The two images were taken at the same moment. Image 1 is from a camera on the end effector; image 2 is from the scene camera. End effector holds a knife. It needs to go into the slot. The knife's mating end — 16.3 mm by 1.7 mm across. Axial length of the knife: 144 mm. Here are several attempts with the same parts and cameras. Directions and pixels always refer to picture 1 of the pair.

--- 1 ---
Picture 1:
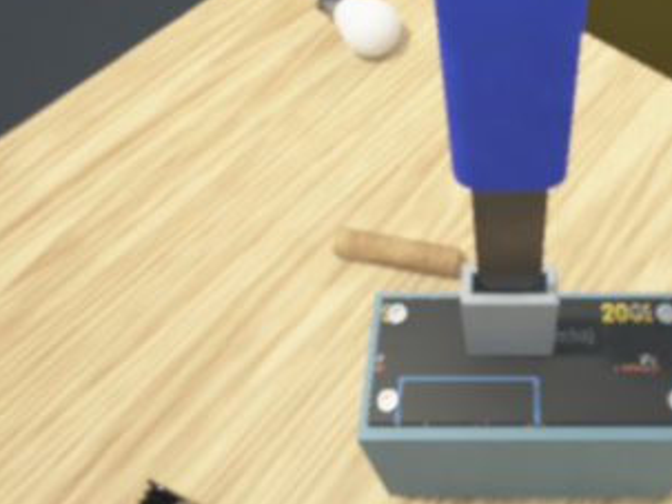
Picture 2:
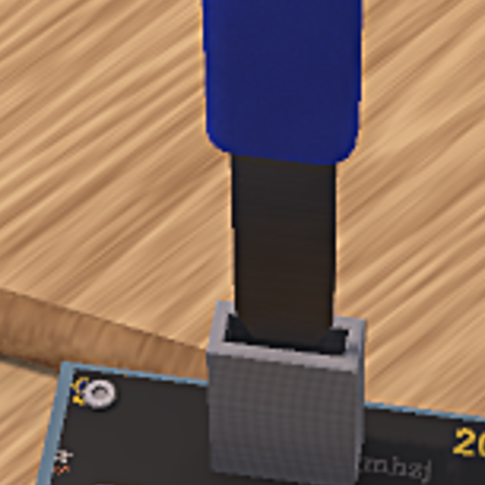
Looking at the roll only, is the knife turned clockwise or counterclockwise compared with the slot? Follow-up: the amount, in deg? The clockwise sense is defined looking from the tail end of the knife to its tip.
0°

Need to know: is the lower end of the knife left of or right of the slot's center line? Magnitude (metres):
0.000 m

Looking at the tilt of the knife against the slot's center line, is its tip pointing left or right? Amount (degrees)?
0°

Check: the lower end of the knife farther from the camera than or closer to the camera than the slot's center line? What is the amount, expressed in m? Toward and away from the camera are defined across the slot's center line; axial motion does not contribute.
0.001 m closer

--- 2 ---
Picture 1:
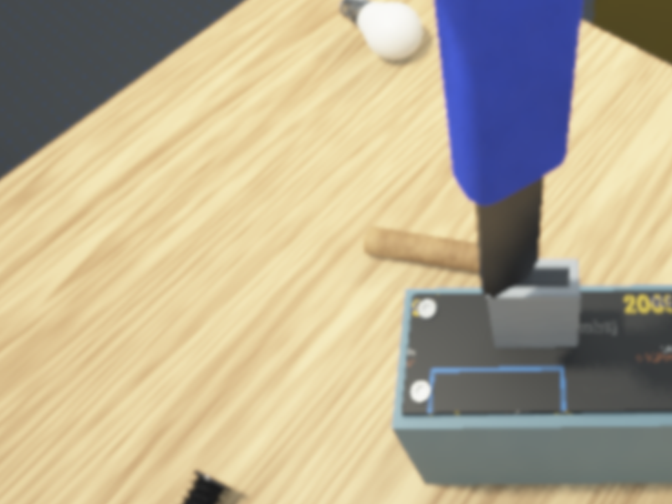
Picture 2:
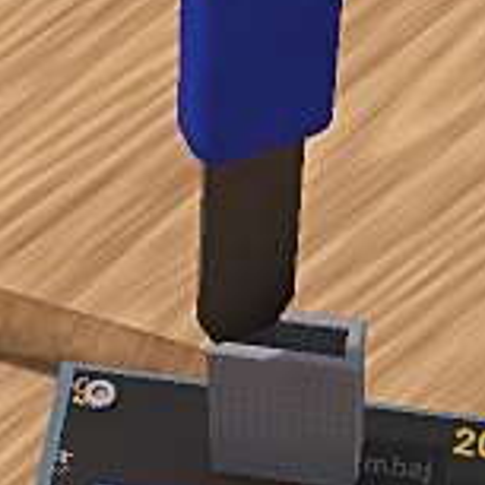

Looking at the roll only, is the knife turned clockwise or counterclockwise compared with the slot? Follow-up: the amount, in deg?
31° counterclockwise

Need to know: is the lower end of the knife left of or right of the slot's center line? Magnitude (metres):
0.006 m left

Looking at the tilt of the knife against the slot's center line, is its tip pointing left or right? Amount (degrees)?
2° left

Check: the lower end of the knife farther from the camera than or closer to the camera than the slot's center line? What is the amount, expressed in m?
0.006 m closer

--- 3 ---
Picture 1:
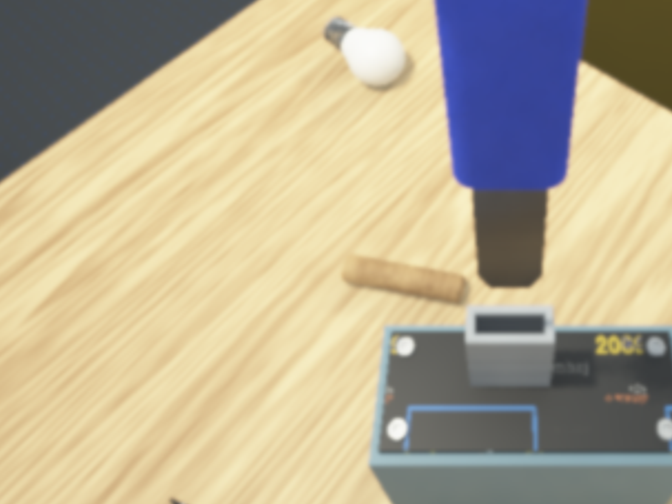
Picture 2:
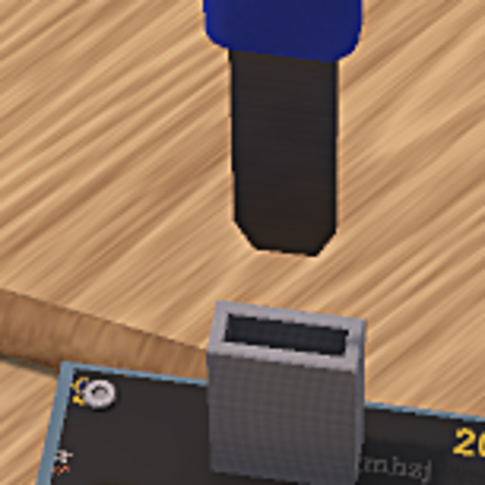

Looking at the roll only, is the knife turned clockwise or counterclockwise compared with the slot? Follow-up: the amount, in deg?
0°

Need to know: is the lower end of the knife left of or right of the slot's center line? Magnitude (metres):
0.000 m

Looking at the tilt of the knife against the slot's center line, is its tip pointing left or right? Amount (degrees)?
0°

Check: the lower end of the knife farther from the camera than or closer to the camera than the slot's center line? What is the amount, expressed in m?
0.000 m

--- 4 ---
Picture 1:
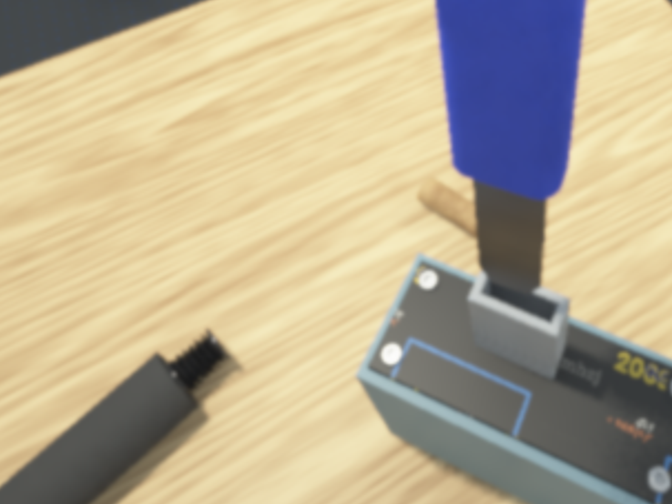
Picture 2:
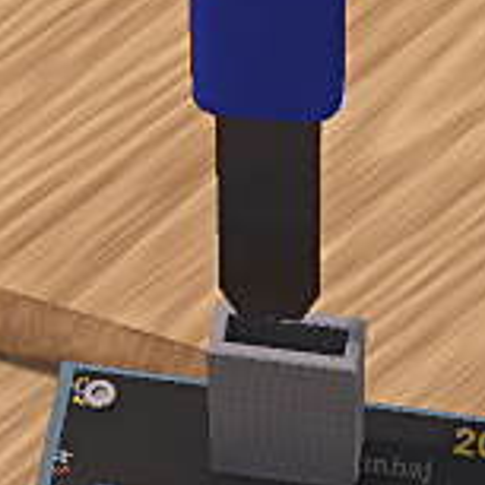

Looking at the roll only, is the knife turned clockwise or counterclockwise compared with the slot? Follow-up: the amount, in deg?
3° counterclockwise

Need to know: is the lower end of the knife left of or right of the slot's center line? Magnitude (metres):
0.002 m left

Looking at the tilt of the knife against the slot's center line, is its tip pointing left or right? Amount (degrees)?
1° left

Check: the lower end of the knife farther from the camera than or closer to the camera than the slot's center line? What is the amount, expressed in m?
0.001 m farther
